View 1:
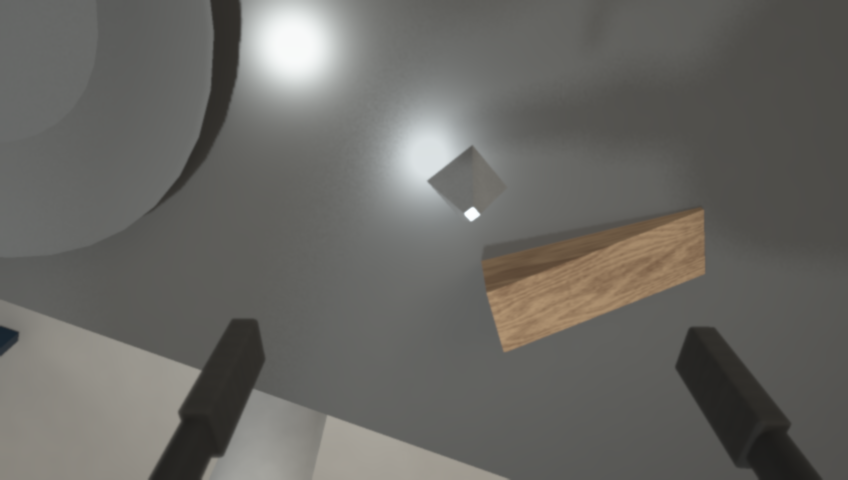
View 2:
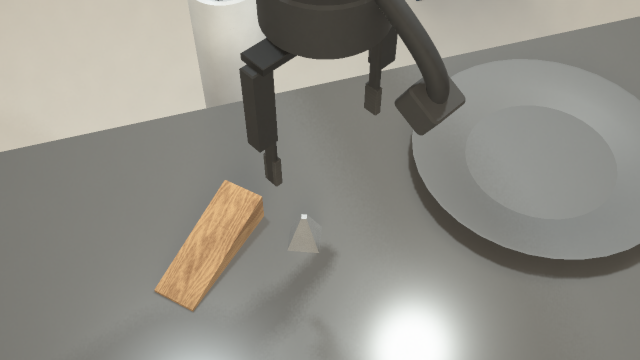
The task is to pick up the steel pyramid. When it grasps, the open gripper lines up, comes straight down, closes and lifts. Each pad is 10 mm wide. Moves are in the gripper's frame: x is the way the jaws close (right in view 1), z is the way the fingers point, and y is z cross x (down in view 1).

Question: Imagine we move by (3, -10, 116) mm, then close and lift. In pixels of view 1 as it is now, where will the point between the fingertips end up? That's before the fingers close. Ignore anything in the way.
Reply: (461, 142)

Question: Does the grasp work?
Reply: No.
